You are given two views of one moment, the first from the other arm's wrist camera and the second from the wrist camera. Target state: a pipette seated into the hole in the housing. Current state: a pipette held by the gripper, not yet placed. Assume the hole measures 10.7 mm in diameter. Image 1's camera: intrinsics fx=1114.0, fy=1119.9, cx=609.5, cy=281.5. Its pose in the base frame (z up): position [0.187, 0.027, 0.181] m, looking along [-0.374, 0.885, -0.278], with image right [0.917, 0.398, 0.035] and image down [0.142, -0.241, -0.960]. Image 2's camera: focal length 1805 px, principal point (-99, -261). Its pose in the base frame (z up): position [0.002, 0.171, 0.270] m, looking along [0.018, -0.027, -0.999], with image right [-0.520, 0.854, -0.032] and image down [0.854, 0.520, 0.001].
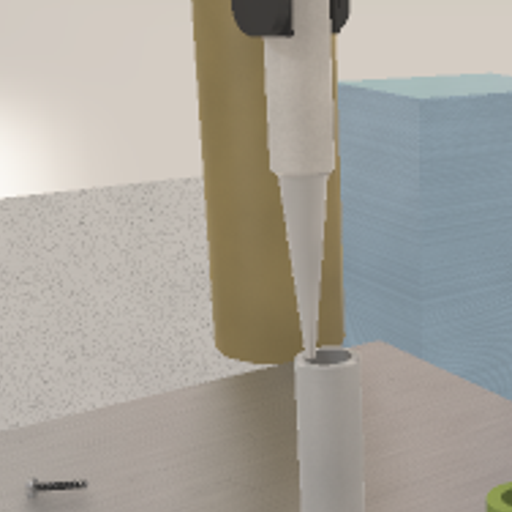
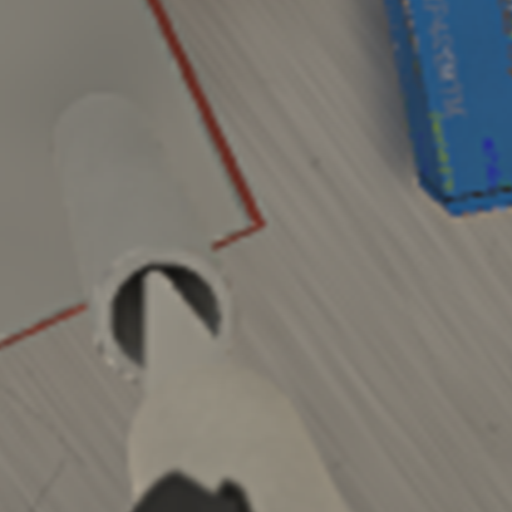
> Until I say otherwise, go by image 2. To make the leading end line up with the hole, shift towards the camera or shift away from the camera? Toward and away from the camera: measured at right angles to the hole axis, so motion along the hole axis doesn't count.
away

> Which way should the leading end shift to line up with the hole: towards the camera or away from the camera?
away
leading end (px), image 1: (310, 357)
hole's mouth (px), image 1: (327, 356)
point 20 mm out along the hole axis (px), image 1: (324, 269)
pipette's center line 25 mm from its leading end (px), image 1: (306, 247)
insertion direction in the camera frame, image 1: [-0.04, 0.96, 0.28]
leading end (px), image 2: (155, 281)
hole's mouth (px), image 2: (165, 317)
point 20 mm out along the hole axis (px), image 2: (191, 392)
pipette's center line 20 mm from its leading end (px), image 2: (180, 351)
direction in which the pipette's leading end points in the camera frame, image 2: [0.03, 0.00, 1.00]
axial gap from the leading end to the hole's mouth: 0.2 mm
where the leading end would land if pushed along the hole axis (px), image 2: (155, 280)
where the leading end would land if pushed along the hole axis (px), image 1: (310, 358)

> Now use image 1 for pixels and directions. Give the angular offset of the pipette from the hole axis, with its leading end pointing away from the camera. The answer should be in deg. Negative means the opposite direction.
0
